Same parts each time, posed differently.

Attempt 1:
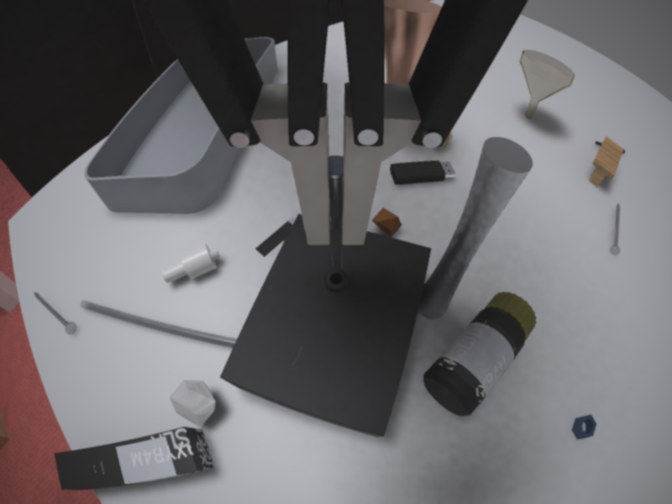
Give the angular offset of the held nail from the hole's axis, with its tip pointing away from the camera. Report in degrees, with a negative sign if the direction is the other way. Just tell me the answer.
-1
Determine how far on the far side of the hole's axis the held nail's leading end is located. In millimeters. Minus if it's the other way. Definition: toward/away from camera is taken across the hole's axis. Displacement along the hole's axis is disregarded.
1.6
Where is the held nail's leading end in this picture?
(337, 272)
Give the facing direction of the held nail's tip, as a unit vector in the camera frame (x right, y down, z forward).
[0.02, 0.55, 0.83]
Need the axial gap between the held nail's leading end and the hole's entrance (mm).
2.6 mm

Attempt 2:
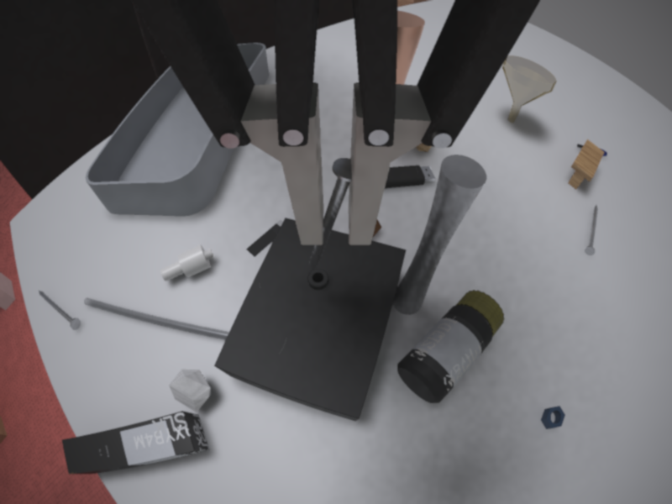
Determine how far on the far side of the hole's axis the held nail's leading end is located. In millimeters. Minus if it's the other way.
-5.5
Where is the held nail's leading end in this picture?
(311, 270)
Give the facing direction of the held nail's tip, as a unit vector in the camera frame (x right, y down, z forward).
[-0.23, 0.52, 0.82]
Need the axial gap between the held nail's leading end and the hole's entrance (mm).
18.2 mm

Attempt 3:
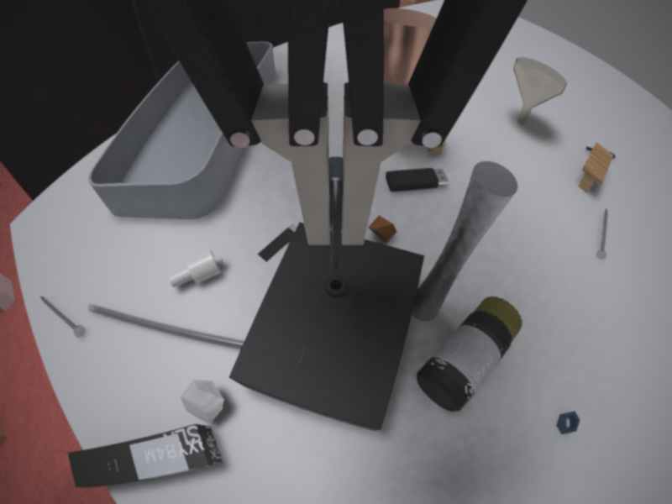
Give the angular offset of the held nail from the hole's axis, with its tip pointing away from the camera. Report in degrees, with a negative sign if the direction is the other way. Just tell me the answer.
0
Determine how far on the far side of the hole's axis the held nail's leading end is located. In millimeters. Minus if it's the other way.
0.0
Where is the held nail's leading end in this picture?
(336, 270)
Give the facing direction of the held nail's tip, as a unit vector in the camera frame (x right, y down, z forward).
[0.00, 0.53, 0.85]
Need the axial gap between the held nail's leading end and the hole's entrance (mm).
14.3 mm

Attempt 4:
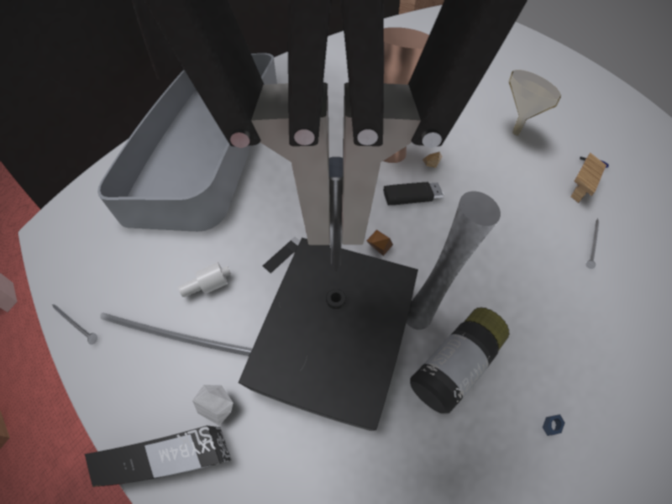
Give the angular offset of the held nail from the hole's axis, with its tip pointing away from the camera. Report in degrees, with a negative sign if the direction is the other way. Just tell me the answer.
0
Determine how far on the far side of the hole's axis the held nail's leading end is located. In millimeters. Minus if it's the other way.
-0.1
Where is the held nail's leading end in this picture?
(336, 270)
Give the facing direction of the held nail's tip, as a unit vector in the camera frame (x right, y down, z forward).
[0.00, 0.53, 0.85]
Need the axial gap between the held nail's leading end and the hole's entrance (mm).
29.9 mm

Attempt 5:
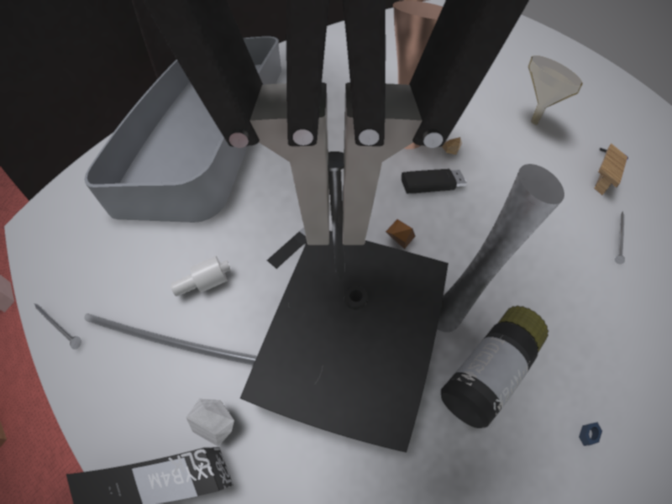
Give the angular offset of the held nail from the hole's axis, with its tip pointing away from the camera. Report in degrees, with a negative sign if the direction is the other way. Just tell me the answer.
-7
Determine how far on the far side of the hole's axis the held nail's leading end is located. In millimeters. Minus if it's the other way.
5.5
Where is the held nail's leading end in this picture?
(340, 278)
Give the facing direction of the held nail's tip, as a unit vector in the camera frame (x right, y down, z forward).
[0.05, 0.63, 0.78]
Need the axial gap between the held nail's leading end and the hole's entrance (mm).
4.8 mm

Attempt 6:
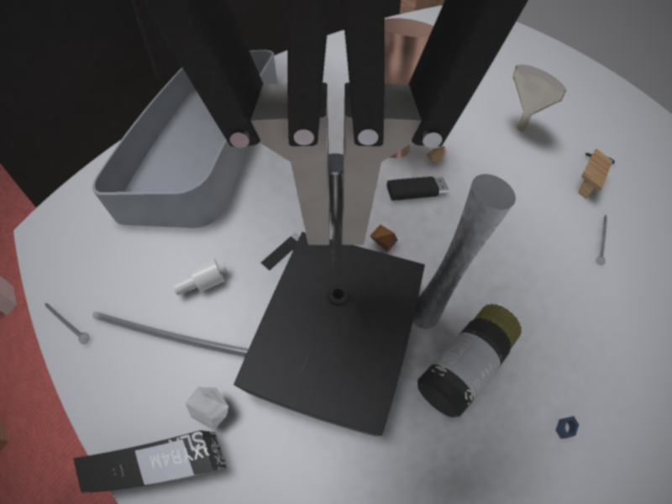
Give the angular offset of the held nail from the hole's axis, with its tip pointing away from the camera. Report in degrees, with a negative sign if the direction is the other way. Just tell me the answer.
-3
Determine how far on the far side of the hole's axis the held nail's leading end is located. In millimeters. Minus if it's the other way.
-0.1
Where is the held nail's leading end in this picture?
(338, 275)
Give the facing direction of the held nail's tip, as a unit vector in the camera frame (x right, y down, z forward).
[0.02, 0.59, 0.81]
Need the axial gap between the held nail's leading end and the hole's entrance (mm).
19.3 mm

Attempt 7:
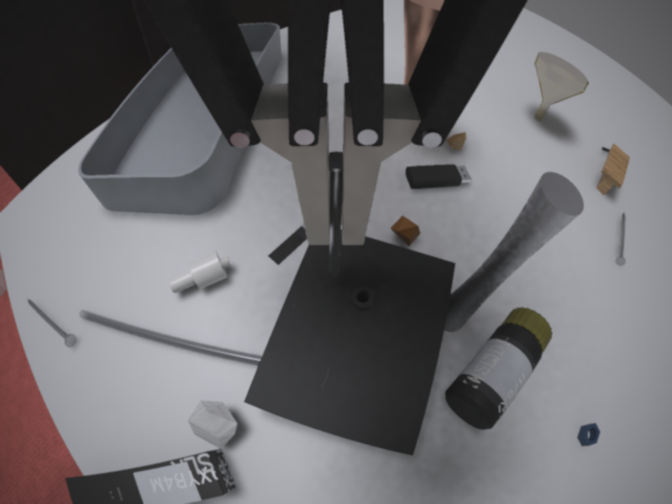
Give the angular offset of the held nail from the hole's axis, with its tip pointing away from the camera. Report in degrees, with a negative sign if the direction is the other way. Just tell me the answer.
-8
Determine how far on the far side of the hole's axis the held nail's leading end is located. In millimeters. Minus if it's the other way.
6.3
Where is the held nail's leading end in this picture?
(334, 278)
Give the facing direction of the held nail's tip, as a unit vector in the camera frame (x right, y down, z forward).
[-0.02, 0.62, 0.78]
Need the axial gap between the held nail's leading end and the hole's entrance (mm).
0.8 mm

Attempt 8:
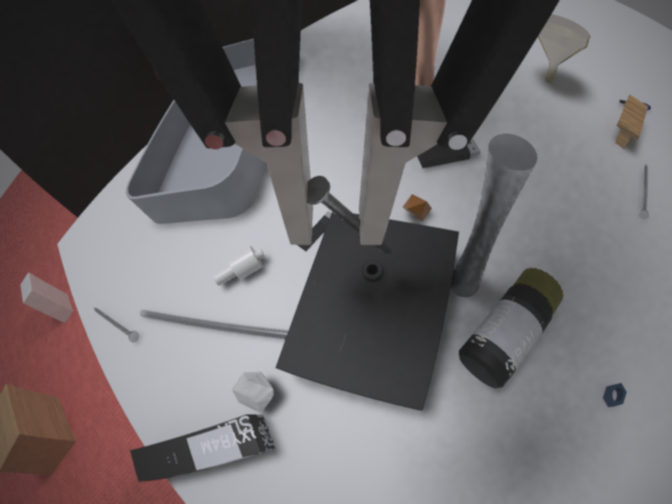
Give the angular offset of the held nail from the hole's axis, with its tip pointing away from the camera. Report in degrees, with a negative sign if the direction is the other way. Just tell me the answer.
6
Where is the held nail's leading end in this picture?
(391, 253)
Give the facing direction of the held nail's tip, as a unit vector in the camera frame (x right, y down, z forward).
[0.49, 0.30, 0.82]
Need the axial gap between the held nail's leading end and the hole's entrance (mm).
15.4 mm
